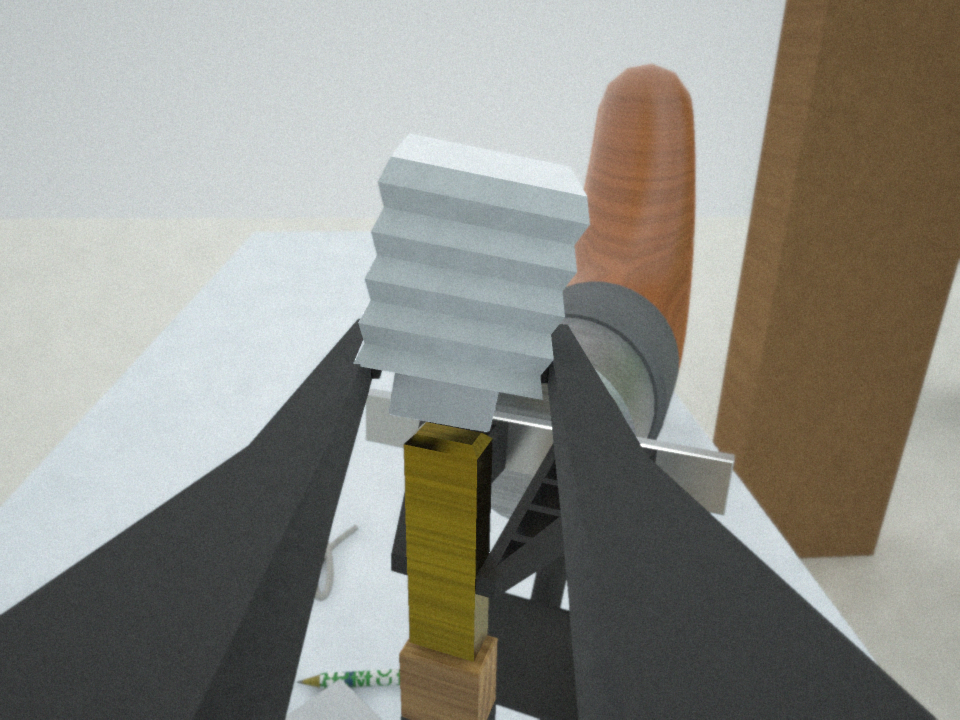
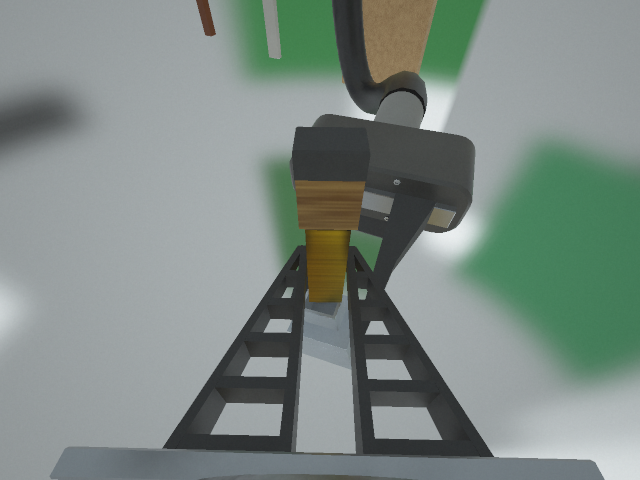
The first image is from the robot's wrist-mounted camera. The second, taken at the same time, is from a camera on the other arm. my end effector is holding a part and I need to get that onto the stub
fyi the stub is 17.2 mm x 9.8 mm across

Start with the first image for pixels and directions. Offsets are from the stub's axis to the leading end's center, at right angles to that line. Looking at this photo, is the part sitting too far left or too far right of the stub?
It's sitting too far left.

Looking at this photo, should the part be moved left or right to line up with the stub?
It should be moved right.

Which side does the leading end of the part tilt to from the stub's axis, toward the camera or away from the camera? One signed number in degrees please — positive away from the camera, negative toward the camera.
2

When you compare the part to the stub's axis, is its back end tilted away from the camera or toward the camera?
toward

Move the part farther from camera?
No

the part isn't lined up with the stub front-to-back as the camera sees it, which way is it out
back, away from the camera

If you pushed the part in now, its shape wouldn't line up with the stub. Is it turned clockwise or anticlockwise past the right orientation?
It's turned anticlockwise past it.

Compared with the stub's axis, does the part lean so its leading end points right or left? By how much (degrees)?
left, 10 deg

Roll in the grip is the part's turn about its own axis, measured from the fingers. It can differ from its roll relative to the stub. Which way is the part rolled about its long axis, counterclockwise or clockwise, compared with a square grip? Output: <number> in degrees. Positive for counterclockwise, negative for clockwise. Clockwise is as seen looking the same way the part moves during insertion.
0
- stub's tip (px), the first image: (448, 433)
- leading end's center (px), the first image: (441, 407)
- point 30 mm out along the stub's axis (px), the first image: (448, 302)
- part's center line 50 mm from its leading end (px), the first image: (486, 181)
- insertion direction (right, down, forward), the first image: [-0.02, 0.92, 0.39]
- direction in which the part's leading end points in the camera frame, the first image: [-0.19, 0.89, 0.42]
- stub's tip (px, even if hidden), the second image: (325, 296)
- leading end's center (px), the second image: (320, 303)
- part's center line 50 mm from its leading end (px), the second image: (333, 338)
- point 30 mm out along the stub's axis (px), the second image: (324, 319)
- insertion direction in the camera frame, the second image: [0.00, -0.65, -0.76]
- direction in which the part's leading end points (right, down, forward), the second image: [-0.18, -0.66, -0.73]
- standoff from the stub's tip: 5.0 mm
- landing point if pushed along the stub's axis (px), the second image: (320, 298)
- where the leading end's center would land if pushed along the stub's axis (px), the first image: (441, 427)
